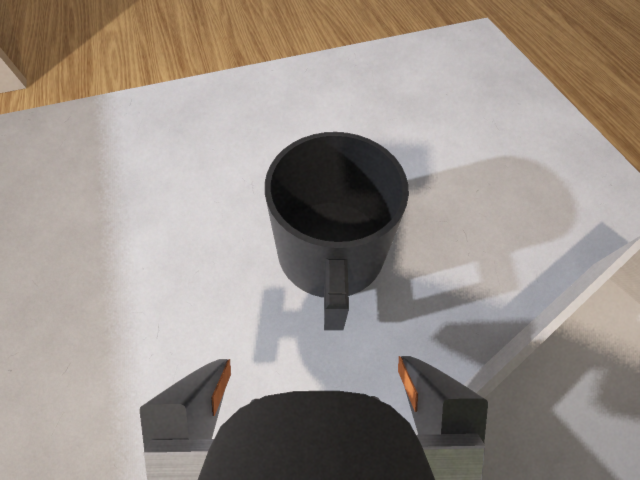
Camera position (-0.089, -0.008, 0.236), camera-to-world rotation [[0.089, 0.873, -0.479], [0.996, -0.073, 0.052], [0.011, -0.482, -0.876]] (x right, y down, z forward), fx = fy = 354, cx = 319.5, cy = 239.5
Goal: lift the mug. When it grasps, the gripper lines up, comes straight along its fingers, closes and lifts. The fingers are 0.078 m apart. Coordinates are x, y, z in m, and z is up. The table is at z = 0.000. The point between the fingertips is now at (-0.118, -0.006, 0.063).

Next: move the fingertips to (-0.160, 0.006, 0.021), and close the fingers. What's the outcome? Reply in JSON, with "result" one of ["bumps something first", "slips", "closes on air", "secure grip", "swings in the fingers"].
{"result": "secure grip"}

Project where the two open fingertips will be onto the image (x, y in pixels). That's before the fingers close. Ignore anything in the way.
(265, 305) and (389, 304)

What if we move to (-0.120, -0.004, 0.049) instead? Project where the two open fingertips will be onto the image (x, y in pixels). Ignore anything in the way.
(240, 364) and (395, 362)

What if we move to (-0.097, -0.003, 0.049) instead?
(241, 417) and (406, 414)

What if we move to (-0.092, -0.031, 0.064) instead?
(167, 435) and (351, 431)

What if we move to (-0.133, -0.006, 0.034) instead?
(242, 347) and (382, 344)

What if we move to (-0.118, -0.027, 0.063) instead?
(184, 370) and (353, 367)

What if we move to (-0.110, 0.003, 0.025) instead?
(260, 390) and (401, 387)
